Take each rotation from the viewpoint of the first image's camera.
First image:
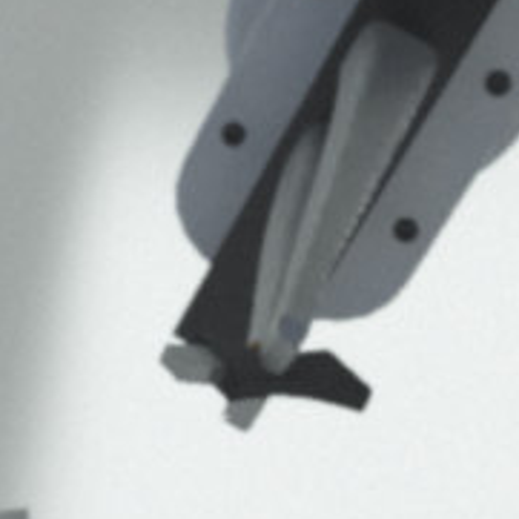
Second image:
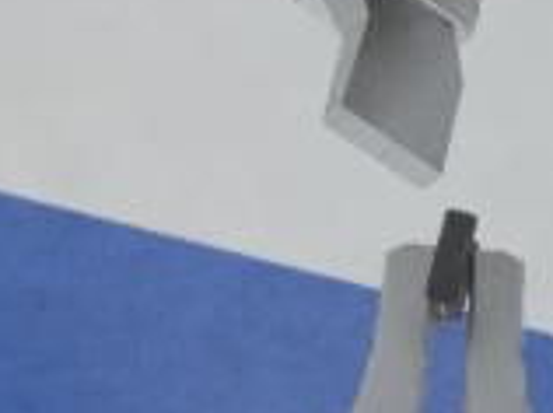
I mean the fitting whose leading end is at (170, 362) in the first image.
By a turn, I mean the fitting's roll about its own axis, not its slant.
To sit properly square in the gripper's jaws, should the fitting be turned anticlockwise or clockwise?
Clockwise

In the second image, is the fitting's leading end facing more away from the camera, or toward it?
Away

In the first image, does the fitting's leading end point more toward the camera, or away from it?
Toward

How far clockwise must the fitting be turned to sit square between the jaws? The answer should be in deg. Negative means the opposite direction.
10
